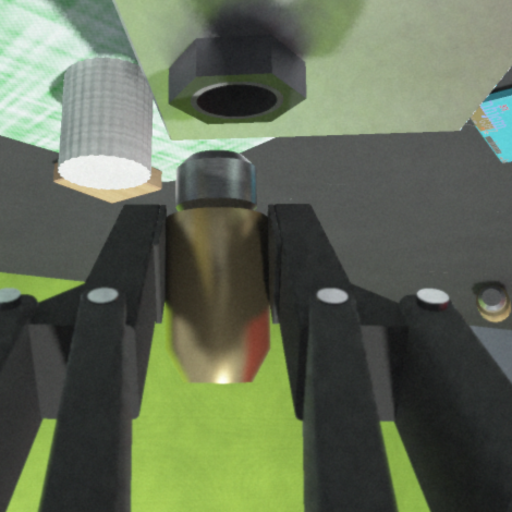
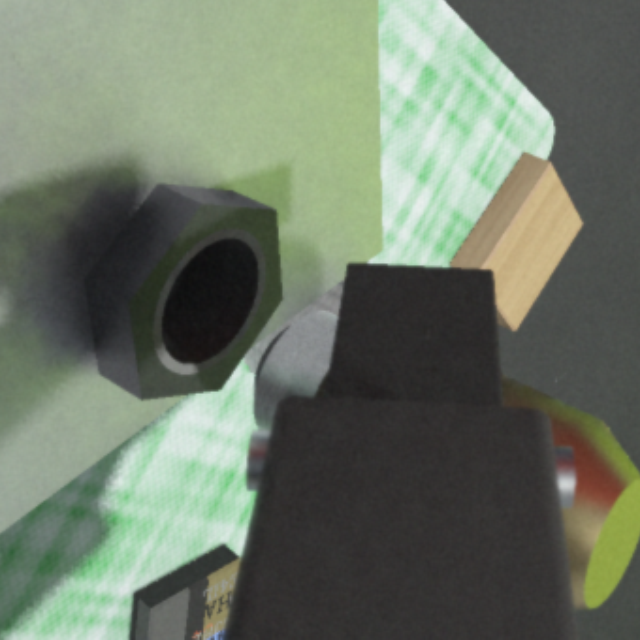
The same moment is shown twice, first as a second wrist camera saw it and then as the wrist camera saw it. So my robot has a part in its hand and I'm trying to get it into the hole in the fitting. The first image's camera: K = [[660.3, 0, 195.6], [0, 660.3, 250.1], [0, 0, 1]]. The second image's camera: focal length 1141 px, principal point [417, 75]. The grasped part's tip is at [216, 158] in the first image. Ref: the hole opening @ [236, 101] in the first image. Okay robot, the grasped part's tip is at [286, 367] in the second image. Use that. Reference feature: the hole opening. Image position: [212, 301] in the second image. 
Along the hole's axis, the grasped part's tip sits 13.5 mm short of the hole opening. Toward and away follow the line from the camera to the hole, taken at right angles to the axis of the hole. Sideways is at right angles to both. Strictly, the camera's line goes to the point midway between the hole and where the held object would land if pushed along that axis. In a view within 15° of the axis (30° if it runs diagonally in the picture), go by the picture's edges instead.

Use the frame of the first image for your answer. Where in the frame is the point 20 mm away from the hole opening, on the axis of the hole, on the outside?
[237, 186]

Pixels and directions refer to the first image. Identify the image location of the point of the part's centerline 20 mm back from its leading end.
[216, 246]

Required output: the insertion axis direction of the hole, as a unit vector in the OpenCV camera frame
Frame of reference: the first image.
[0.00, -0.98, 0.18]

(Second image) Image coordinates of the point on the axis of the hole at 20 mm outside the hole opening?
[321, 358]

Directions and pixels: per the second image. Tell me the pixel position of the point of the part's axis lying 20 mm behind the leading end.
[405, 430]

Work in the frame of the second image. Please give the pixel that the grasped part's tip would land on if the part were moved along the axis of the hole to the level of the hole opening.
[214, 329]

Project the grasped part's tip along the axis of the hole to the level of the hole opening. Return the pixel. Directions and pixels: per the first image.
[215, 102]

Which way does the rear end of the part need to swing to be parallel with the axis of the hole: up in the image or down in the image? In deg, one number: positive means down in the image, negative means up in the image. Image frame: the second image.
0

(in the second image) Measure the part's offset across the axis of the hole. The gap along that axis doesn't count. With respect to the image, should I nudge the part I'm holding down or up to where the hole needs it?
up

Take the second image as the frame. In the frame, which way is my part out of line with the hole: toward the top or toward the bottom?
bottom

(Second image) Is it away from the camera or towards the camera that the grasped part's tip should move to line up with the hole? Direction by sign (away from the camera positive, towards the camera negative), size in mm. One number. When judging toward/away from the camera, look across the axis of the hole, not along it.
-4

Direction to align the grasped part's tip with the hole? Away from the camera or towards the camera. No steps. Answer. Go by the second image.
towards

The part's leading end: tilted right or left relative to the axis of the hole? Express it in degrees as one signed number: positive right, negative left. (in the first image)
0
